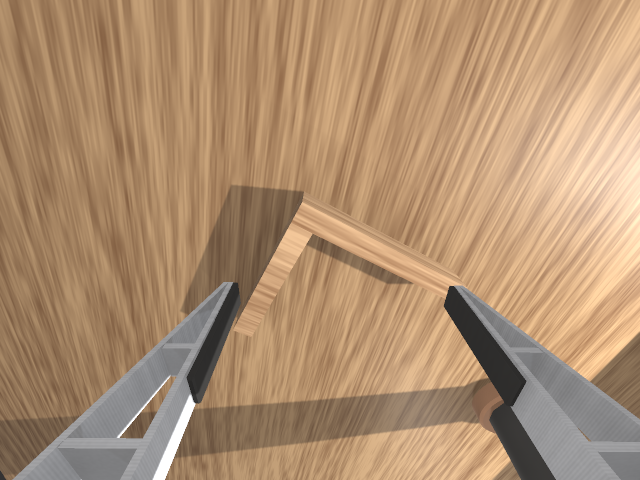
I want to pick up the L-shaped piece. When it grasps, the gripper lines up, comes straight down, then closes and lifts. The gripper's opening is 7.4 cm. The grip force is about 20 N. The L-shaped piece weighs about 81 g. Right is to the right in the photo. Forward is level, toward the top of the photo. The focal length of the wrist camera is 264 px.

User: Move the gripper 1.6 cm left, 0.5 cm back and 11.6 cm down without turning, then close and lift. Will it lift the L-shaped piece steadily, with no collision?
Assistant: No.

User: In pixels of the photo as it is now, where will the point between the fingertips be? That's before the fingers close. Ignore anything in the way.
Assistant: (309, 203)
